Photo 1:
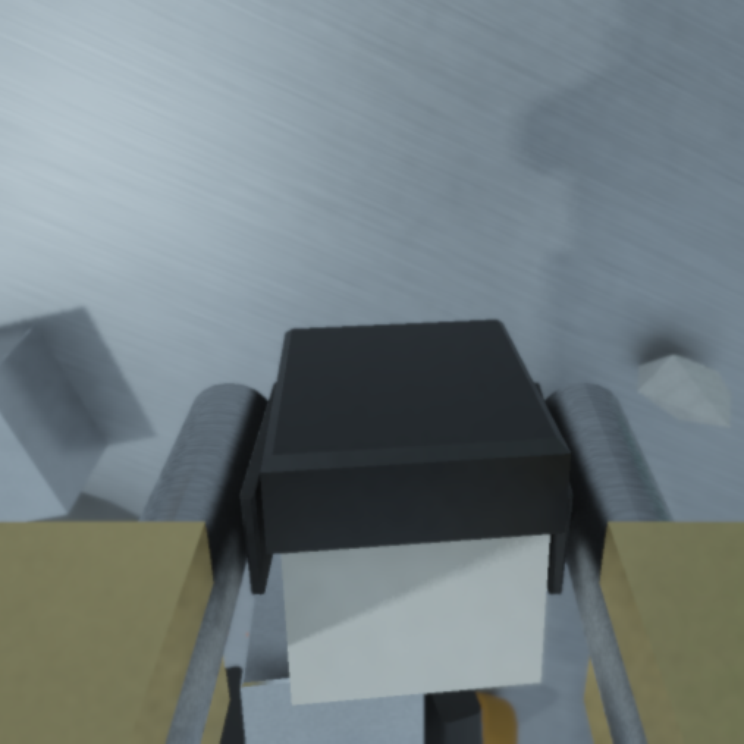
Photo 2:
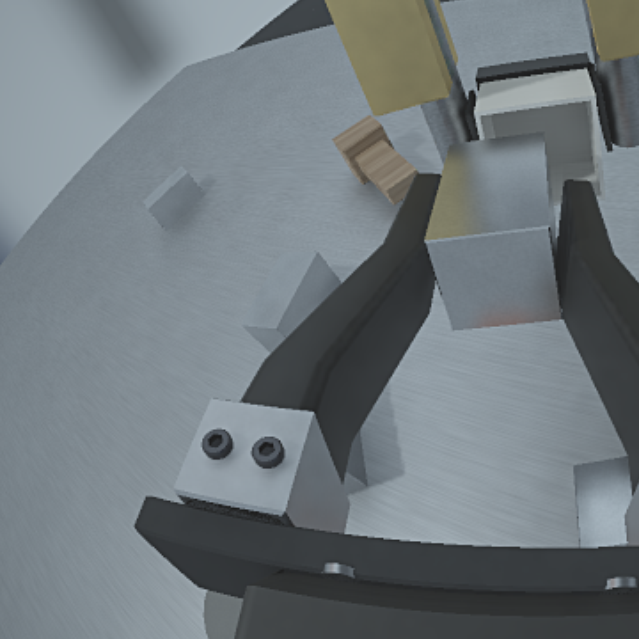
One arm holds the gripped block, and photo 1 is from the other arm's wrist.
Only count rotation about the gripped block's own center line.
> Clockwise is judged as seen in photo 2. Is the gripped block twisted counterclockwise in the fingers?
yes
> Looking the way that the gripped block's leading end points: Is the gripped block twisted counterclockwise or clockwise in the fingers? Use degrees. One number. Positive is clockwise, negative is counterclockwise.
-11
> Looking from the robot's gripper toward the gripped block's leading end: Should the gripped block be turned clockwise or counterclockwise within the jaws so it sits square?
clockwise
